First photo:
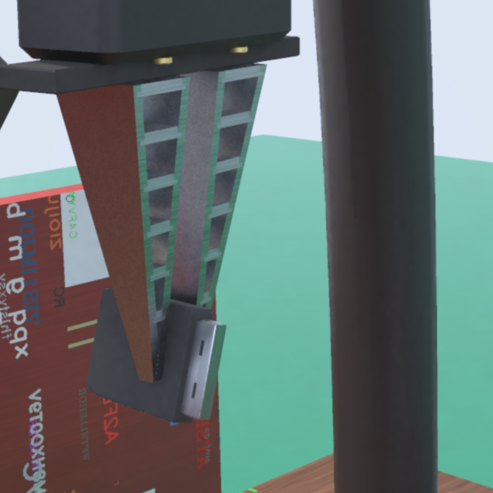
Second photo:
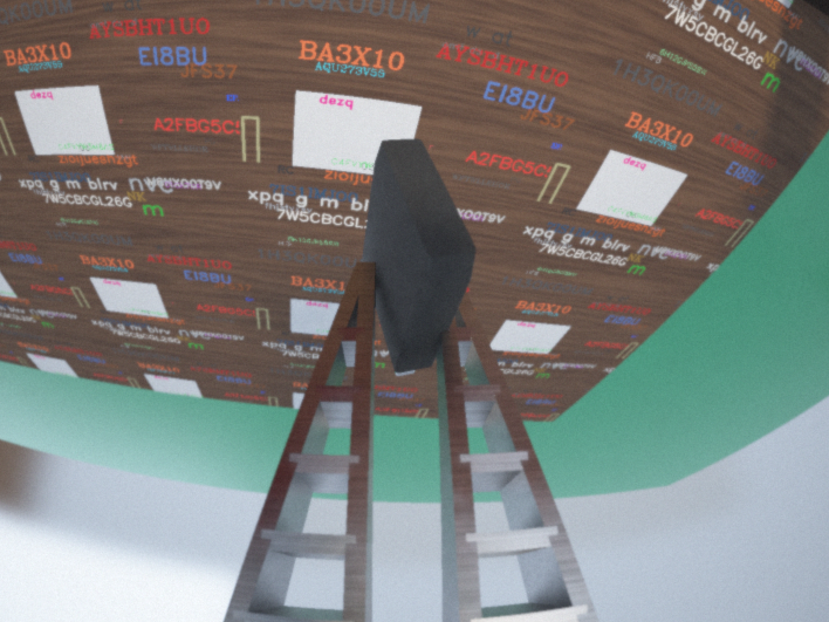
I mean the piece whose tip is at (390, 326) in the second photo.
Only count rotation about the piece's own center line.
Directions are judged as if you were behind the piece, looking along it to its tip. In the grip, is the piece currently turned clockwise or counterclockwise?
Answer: Counterclockwise

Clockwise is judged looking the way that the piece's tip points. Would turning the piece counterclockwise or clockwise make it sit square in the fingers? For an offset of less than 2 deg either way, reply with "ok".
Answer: Clockwise

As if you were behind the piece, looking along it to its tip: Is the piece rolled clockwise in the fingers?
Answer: No

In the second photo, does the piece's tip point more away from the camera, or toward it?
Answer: Away
